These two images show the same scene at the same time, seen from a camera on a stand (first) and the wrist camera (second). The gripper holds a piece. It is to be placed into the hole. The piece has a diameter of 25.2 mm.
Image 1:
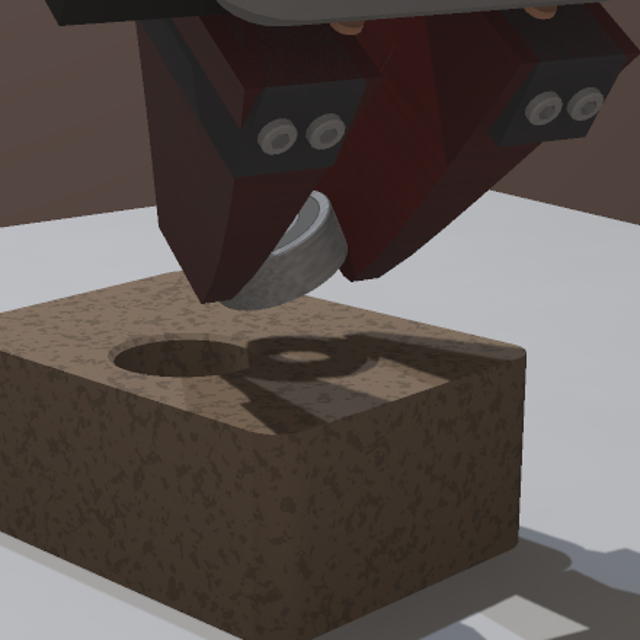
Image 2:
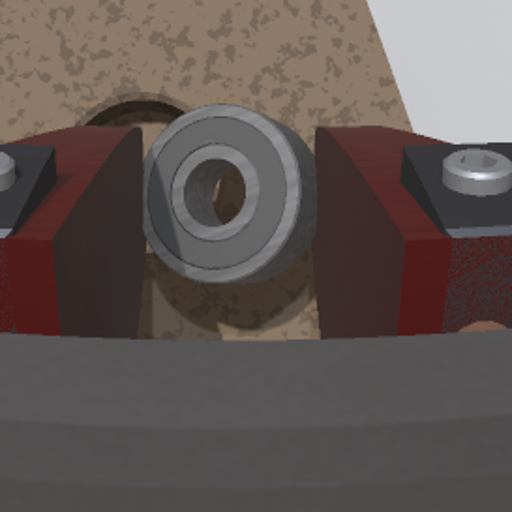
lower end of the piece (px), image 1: (281, 269)
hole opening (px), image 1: (185, 354)
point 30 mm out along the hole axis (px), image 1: (183, 191)
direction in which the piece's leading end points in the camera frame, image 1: [0.39, 0.79, 0.46]
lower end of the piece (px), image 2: (242, 198)
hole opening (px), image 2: (140, 174)
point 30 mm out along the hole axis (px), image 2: (119, 135)
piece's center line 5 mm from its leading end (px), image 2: (227, 195)
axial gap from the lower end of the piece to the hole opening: 15 mm
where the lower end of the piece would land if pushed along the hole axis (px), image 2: (240, 211)
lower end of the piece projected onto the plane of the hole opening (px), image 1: (281, 349)
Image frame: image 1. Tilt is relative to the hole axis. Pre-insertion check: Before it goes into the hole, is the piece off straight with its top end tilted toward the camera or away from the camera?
Its top end is tilted 15° toward the camera.
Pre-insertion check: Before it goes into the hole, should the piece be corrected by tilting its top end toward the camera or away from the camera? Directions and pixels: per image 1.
Its top end should be tilted 15° away from the camera.
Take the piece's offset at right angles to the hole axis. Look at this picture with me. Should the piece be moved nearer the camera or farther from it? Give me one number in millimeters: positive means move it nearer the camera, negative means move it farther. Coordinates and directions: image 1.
+3 mm
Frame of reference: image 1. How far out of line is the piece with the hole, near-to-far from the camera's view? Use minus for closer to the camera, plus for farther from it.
+3 mm
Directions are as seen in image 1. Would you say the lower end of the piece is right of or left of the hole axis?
right
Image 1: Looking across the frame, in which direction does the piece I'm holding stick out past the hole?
To the right.
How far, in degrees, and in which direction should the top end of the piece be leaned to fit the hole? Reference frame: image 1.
21° to the right
